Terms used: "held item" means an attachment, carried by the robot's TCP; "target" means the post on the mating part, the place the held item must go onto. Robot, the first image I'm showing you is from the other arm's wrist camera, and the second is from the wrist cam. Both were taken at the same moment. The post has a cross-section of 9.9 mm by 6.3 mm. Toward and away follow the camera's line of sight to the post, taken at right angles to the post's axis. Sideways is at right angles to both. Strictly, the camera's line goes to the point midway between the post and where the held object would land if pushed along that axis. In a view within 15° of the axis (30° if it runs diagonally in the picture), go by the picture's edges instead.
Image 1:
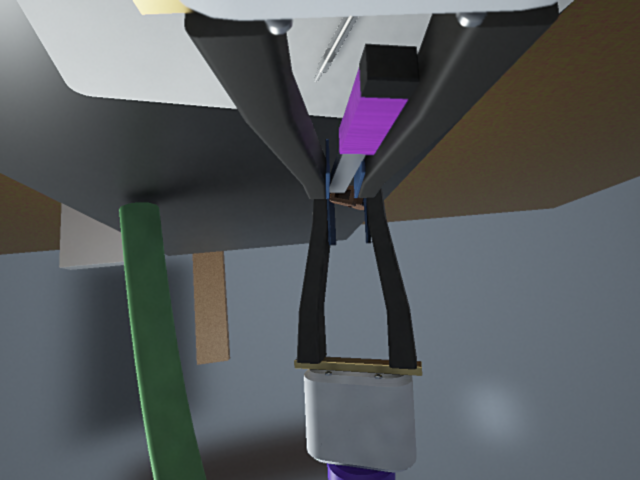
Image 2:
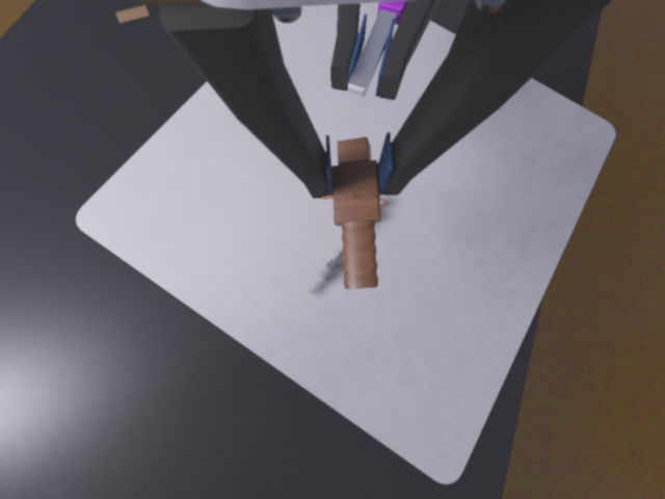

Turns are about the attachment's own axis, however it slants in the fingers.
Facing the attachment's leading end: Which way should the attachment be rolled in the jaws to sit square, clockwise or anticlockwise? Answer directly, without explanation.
Anticlockwise
